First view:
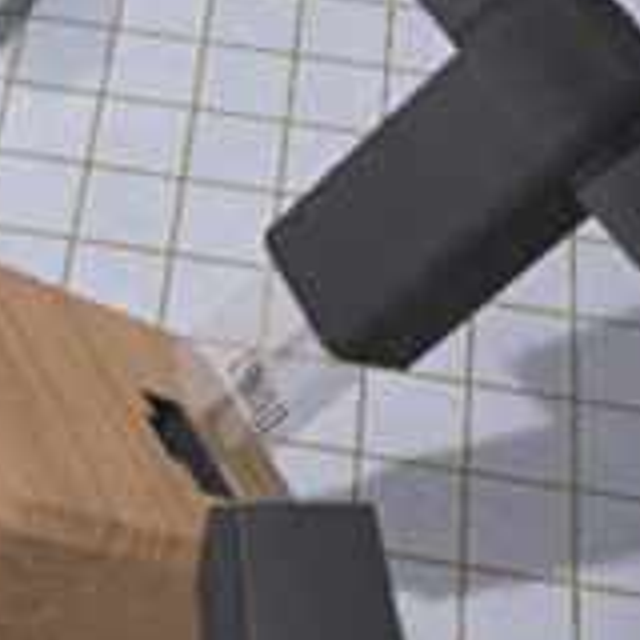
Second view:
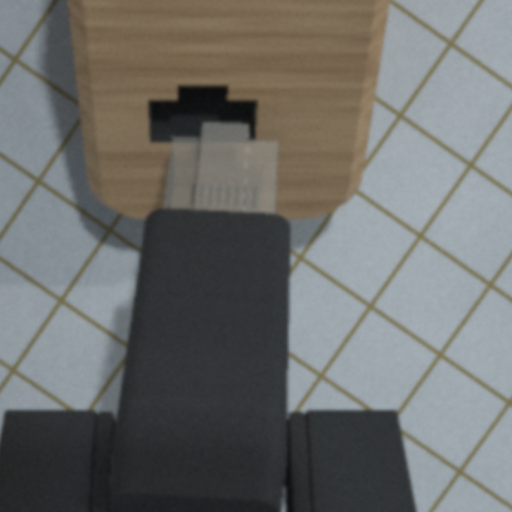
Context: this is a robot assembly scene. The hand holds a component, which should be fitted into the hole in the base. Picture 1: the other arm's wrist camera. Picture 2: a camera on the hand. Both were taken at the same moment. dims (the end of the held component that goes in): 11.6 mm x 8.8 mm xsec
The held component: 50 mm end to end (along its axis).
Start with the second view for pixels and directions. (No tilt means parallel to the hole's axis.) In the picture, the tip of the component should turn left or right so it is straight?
left
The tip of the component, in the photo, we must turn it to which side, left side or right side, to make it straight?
left
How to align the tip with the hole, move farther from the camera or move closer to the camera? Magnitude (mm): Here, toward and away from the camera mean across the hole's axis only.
closer, 2.2 mm
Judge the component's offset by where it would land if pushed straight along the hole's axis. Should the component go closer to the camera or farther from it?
Closer
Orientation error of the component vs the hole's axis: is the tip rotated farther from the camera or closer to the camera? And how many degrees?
farther, 9°
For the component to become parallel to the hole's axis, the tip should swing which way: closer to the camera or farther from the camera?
closer
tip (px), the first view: [219, 403]
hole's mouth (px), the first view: [189, 446]
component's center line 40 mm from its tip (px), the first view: [541, 119]
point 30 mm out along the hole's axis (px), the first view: [439, 235]
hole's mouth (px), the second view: [202, 121]
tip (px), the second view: [225, 160]
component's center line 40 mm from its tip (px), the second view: [201, 446]
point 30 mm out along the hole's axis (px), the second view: [202, 346]
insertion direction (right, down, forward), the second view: [0.00, -0.79, 0.61]
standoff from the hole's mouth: 3.9 mm
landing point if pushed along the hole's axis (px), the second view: [224, 134]
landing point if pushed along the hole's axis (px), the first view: [189, 429]
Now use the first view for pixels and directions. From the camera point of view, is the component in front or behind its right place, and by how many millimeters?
Behind, 3.1 mm
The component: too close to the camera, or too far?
Too far
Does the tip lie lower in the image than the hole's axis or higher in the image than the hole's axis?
higher
